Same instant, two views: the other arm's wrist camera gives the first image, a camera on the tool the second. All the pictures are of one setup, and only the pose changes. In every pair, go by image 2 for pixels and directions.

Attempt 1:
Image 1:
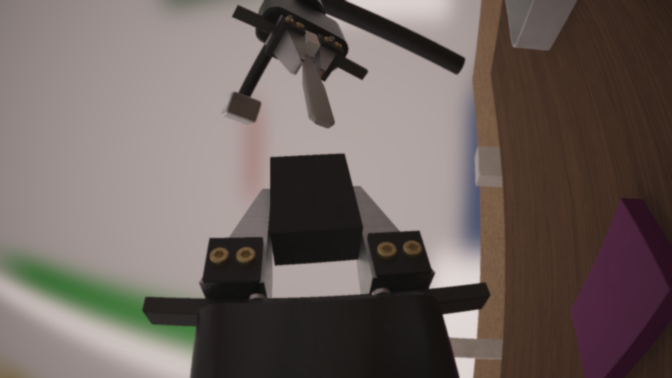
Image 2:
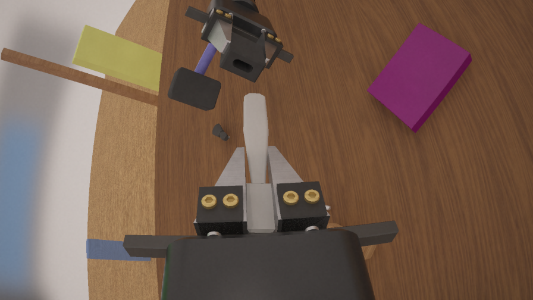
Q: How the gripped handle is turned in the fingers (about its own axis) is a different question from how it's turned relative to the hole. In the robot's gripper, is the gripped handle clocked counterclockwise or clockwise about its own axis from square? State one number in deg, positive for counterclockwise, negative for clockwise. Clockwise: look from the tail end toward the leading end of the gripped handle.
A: -4
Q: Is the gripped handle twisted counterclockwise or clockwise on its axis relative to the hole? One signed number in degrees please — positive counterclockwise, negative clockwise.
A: +26
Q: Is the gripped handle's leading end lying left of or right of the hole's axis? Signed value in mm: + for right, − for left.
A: +6.2
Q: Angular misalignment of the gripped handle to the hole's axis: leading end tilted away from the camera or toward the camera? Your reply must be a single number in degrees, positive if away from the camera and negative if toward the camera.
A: 0
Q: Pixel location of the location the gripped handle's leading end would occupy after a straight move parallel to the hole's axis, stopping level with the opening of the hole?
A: x=252, y=75
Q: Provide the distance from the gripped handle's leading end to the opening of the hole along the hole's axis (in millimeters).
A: 29.4 mm

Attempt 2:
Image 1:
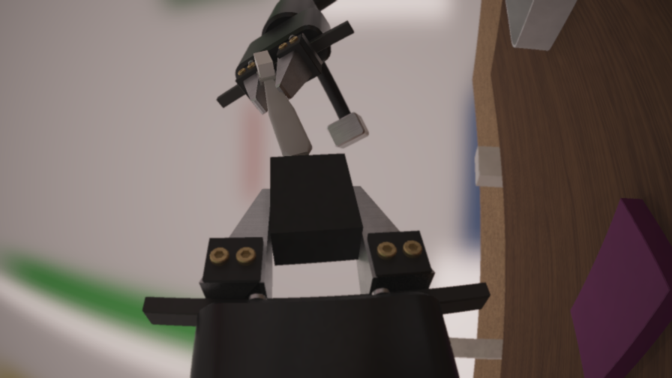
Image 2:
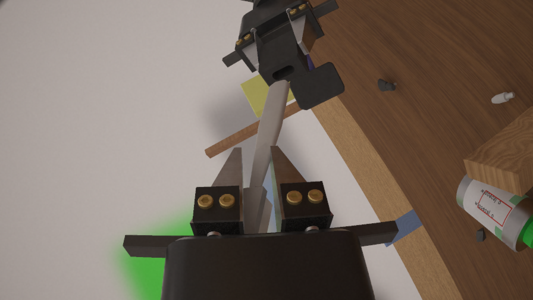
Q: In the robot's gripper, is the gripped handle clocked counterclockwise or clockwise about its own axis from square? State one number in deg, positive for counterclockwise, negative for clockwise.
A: +27
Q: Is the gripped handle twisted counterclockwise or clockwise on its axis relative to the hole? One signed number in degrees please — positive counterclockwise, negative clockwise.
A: -6
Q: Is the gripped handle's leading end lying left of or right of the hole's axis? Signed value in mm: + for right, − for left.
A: -2.1
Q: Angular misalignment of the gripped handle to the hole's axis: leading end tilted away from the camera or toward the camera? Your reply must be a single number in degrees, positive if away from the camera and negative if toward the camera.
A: -5
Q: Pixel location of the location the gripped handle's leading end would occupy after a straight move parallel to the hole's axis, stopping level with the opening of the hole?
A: x=280, y=74
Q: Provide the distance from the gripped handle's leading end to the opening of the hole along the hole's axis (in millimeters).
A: 10.1 mm

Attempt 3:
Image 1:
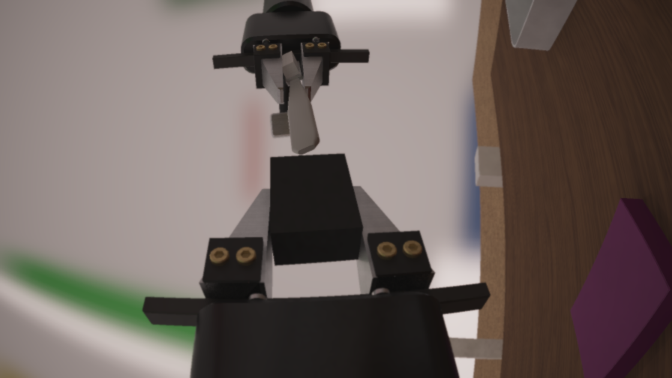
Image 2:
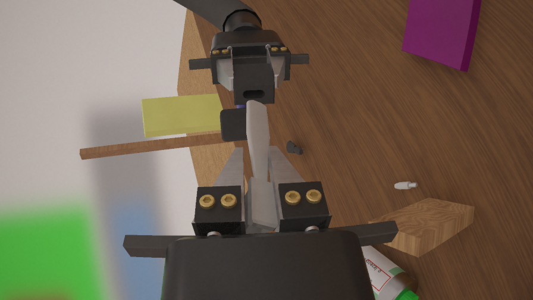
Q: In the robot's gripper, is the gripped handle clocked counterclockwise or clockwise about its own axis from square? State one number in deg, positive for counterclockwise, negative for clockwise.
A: -24
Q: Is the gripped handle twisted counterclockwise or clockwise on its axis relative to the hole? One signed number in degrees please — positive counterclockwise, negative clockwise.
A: -24
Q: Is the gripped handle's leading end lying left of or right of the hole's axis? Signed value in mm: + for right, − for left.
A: +1.2
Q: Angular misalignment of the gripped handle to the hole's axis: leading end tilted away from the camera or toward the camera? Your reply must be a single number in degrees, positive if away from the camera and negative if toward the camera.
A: +2
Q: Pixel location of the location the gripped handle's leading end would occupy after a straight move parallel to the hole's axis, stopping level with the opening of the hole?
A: x=255, y=92
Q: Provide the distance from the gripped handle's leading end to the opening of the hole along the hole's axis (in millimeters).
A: 16.0 mm

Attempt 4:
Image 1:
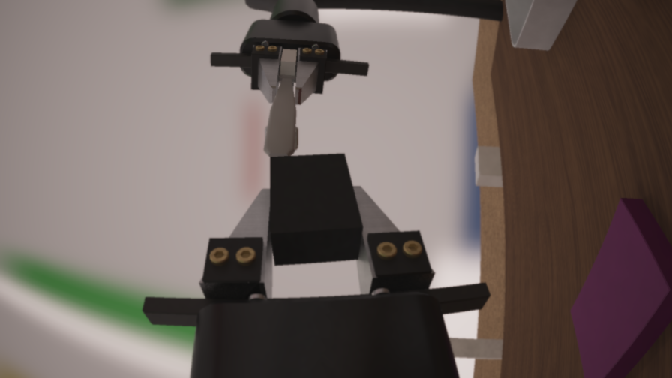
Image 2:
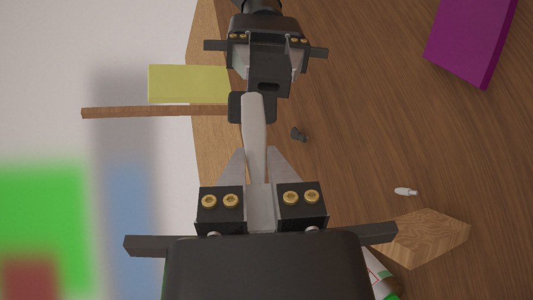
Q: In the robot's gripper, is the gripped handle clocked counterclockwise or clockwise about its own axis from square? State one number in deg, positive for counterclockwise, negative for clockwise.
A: 0
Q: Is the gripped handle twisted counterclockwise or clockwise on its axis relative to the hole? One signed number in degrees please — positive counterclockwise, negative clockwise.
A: +5
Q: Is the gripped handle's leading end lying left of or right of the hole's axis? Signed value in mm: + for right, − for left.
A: -11.4
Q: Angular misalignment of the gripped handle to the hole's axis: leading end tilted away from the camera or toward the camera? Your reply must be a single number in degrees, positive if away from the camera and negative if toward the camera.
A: 0
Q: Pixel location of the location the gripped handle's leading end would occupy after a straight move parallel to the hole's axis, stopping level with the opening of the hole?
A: x=252, y=85
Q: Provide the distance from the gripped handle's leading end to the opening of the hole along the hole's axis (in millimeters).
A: 11.2 mm

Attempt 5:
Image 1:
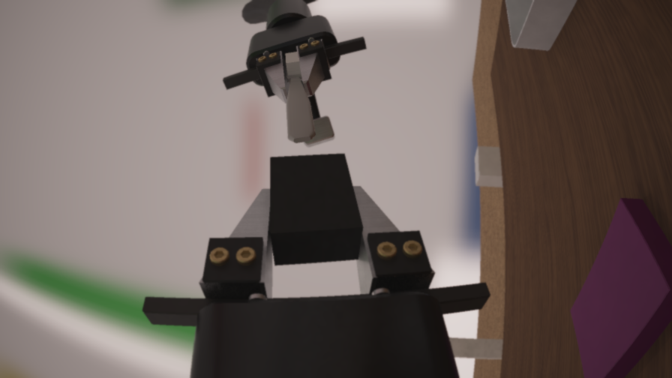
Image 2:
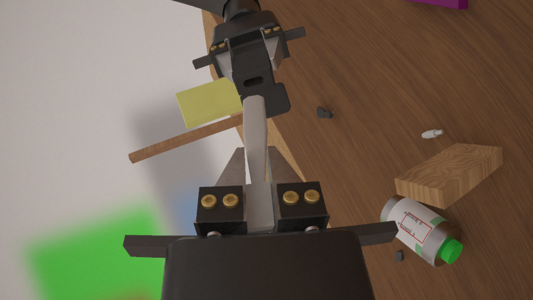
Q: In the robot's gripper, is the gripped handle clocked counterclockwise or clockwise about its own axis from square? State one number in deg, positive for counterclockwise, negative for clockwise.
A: +9
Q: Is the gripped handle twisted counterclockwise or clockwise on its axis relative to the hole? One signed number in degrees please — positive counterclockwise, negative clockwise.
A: -7
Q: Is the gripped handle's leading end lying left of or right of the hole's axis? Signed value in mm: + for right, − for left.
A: -1.2
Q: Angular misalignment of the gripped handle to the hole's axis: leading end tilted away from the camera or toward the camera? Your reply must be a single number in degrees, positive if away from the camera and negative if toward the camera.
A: +3
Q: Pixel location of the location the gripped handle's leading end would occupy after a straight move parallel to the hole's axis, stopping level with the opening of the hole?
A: x=251, y=76
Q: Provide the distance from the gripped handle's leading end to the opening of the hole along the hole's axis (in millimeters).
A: 29.5 mm
